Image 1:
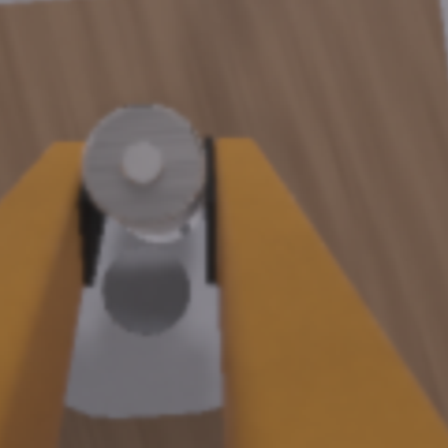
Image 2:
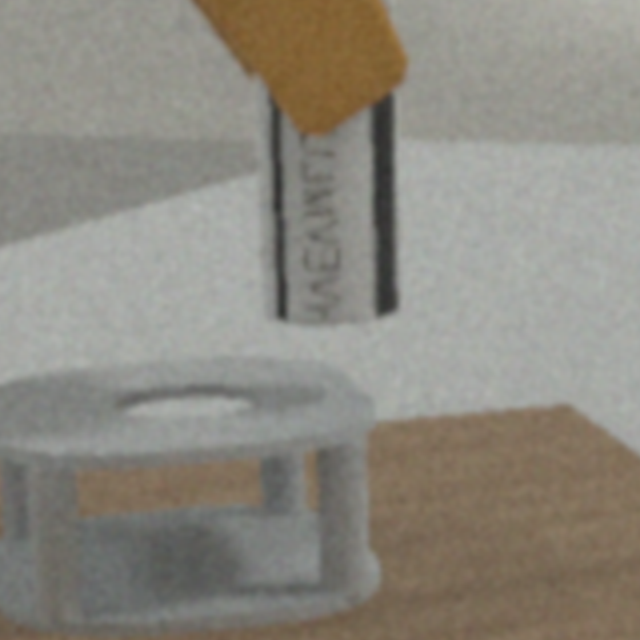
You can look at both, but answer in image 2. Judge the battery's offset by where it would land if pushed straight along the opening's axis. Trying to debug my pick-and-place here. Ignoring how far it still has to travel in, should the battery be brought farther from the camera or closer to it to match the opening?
Farther

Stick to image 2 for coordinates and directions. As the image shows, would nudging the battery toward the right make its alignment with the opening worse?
Yes

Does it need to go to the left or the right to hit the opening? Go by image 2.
left

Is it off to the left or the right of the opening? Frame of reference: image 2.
right
